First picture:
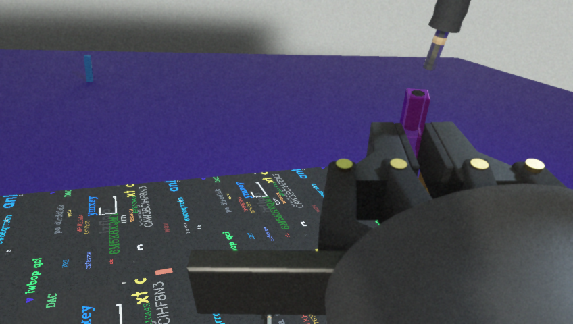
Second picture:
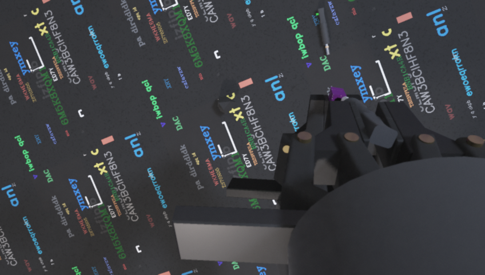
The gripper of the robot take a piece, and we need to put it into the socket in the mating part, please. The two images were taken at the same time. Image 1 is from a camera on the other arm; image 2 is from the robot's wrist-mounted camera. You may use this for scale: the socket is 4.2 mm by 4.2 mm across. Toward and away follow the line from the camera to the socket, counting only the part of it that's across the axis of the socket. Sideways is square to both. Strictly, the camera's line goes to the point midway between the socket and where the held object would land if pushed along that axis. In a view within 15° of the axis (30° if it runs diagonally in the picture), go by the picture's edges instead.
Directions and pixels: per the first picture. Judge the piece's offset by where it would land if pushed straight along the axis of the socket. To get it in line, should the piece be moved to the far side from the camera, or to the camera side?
To the camera side, 3.0 mm.
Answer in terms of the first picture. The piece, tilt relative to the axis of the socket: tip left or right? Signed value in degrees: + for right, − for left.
-8
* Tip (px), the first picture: (428, 68)
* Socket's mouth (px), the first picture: (418, 93)
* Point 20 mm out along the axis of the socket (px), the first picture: (430, 31)
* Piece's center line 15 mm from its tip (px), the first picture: (446, 21)
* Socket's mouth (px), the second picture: (338, 101)
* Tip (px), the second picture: (345, 100)
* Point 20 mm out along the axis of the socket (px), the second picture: (341, 110)
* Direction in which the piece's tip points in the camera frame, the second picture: [0.07, -0.32, 0.95]
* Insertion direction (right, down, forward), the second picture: [0.21, -0.29, 0.93]
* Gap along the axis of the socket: 7.7 mm
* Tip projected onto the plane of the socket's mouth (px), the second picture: (343, 97)
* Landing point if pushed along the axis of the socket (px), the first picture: (424, 90)
